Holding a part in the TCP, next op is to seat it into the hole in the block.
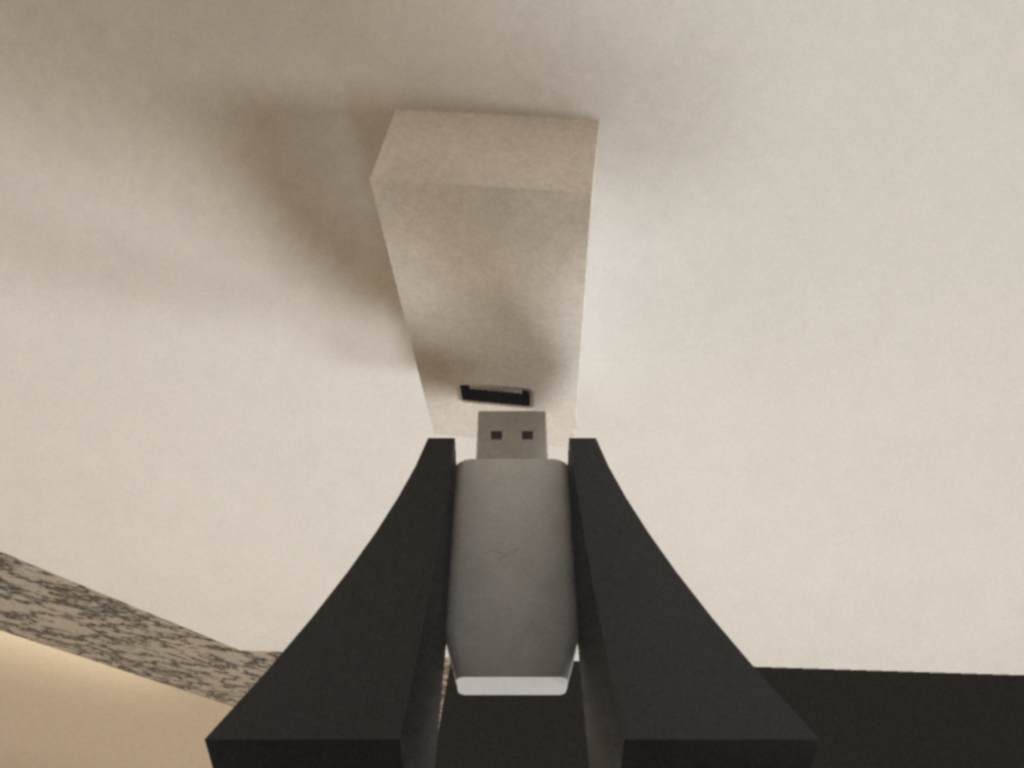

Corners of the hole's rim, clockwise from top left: (459, 384), (529, 390), (530, 406), (462, 399)

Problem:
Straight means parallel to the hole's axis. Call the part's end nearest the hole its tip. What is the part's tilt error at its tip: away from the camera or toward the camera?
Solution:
The tip is off by 10° away from the camera.
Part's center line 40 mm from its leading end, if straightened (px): (475, 648)
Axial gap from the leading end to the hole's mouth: 3.9 mm

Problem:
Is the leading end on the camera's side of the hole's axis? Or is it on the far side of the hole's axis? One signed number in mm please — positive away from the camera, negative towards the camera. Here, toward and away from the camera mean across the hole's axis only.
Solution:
0.6

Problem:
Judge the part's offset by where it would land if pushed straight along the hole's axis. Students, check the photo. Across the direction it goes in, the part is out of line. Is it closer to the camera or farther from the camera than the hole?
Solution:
Farther
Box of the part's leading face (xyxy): [478, 410, 545, 426]
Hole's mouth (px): (495, 395)
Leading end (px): (512, 418)
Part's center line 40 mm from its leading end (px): (512, 636)

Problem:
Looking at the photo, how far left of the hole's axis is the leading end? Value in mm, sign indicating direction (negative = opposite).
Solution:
-3.7

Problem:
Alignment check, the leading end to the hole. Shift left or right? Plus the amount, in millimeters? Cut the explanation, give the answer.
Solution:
Left, 3.7 mm
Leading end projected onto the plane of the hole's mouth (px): (514, 400)
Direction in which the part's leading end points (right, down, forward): [0.00, -0.73, 0.69]

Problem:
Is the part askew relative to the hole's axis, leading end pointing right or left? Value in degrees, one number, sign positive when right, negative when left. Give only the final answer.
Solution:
-7
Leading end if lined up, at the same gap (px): (492, 413)

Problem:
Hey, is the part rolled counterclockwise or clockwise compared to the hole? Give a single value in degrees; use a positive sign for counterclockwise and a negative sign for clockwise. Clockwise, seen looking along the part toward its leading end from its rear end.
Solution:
-2

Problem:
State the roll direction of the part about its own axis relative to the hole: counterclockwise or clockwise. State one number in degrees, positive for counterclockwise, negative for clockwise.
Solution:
-2
